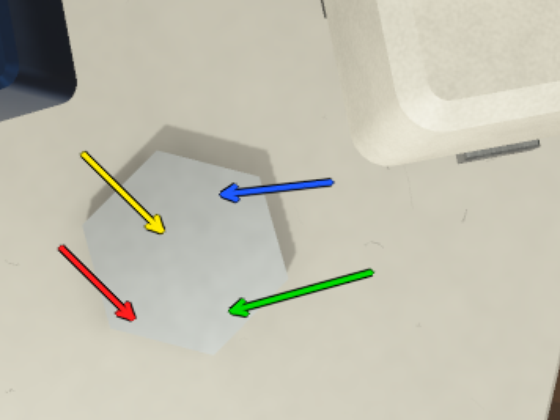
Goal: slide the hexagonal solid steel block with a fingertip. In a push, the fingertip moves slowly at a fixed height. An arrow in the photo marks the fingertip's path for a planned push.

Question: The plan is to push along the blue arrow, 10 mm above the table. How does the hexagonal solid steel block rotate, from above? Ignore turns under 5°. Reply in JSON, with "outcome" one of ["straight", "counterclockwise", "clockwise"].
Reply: {"outcome": "counterclockwise"}
